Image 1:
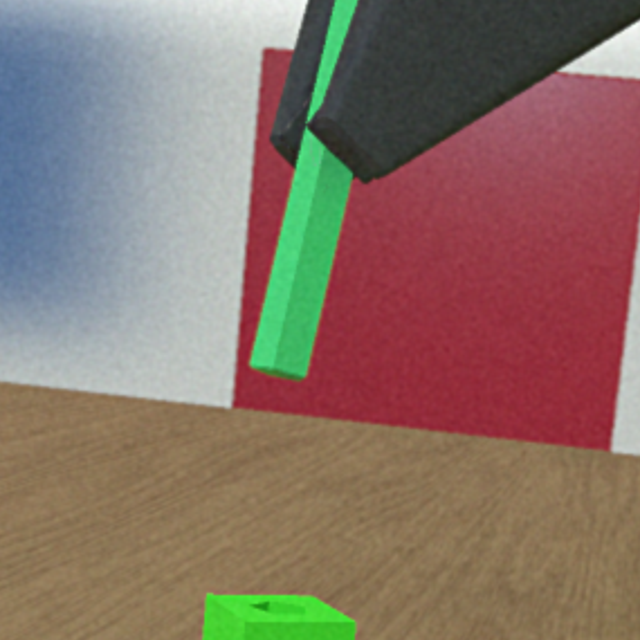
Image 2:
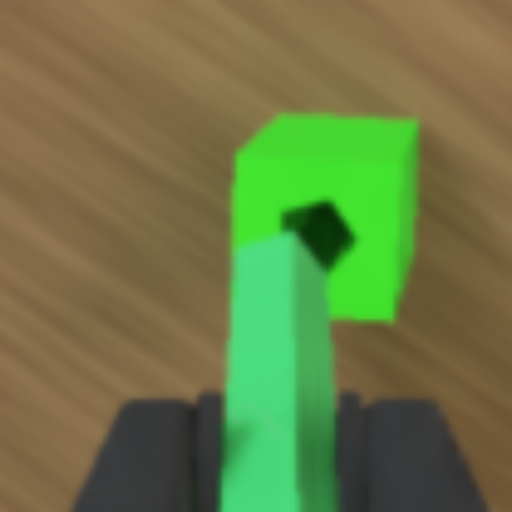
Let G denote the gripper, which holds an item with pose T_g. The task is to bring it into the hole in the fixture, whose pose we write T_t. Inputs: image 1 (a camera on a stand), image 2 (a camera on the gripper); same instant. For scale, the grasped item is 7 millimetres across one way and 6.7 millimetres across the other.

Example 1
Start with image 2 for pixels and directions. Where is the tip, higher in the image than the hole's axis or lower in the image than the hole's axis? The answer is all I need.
higher
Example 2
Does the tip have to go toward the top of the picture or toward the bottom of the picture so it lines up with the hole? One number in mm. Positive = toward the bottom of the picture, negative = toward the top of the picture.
3
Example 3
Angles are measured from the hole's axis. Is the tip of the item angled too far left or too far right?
Too far left
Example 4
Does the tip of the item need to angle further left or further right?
Further right
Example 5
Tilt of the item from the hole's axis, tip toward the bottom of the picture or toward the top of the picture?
up
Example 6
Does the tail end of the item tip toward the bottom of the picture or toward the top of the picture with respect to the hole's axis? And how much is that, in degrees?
12° down
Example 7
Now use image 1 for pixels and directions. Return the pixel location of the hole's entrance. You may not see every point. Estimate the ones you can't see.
(280, 608)
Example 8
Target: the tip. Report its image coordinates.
(279, 374)
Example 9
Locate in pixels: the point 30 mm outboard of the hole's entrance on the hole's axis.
(302, 365)
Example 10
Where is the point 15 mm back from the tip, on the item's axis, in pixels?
(307, 253)
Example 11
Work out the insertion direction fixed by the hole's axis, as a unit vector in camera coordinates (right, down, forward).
[-0.10, 0.98, 0.18]
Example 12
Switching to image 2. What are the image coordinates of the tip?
(276, 273)
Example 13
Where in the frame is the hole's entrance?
(315, 238)
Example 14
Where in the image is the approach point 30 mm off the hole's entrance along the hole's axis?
(269, 315)
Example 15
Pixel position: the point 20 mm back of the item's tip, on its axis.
(276, 402)
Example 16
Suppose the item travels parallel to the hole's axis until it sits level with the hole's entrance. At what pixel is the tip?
(318, 207)
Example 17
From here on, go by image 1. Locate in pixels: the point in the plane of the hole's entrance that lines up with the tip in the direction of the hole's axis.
(258, 607)
